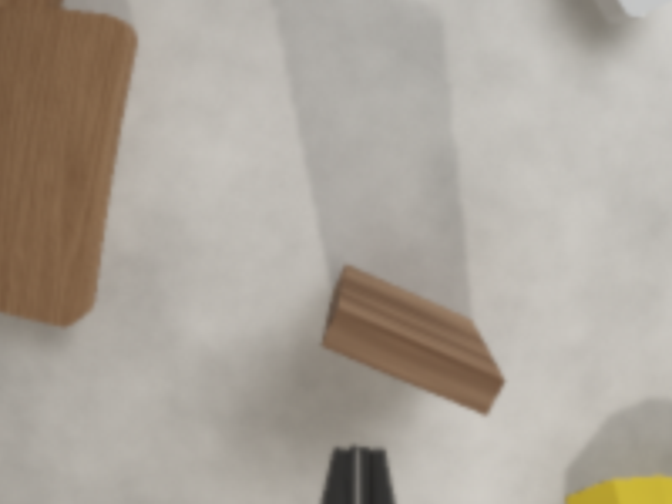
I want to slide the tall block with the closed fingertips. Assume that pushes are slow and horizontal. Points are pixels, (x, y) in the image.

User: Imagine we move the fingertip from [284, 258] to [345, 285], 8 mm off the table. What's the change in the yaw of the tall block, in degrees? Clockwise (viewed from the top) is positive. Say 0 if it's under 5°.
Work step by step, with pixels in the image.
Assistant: In the image, it goes mostly right.
The center of mass is at [408, 331]. Projected to the push's height, it's at [403, 310].
The push's line passes through the center of mass.
Pushing right, through the center of mass, slides it with almost no turn.
Answer: 0
